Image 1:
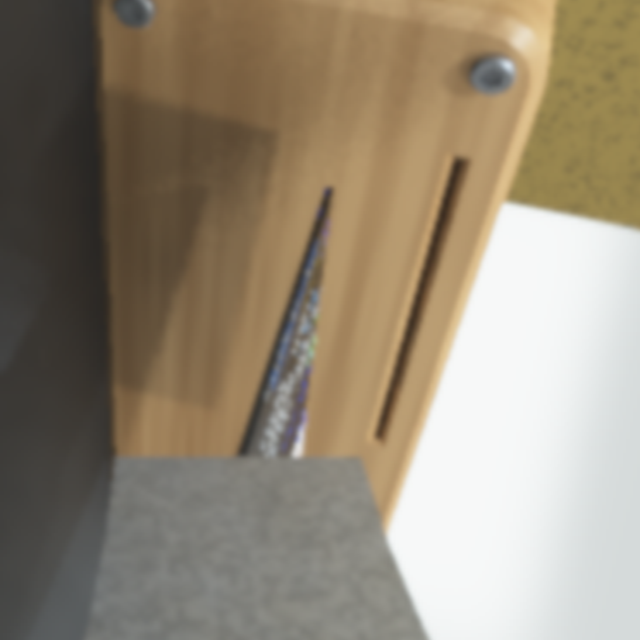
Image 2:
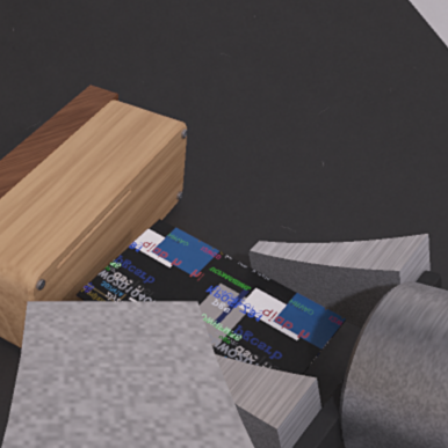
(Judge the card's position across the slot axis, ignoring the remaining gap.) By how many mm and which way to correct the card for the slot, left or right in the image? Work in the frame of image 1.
11 mm right
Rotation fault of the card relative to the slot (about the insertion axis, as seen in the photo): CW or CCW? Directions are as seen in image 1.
CCW
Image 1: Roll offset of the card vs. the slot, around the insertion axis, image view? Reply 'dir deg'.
ccw 3
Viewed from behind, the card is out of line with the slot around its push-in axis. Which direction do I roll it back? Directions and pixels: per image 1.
Clockwise
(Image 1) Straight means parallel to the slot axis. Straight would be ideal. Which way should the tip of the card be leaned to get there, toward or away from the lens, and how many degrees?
Toward the lens, 8°
